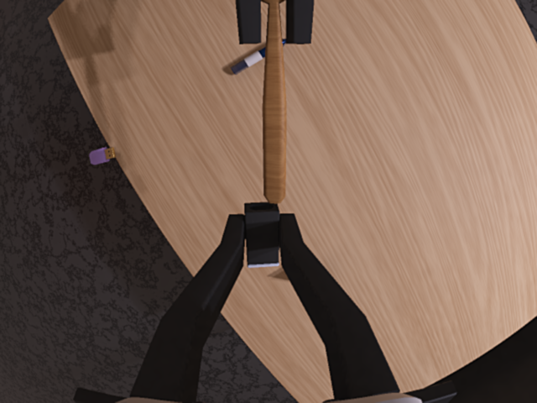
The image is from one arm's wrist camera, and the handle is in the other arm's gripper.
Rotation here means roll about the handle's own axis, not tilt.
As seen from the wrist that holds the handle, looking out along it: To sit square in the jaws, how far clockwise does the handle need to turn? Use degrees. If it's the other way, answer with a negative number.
-24.9

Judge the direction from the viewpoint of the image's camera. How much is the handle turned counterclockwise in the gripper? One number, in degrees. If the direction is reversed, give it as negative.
-24.9
